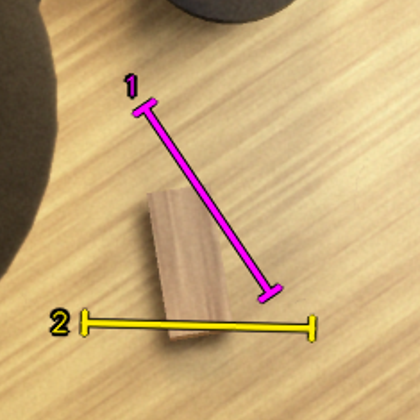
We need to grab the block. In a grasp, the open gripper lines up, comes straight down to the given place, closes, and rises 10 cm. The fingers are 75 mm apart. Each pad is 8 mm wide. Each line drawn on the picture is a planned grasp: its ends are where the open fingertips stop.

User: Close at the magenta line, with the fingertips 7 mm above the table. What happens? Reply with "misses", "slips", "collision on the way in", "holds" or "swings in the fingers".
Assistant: slips
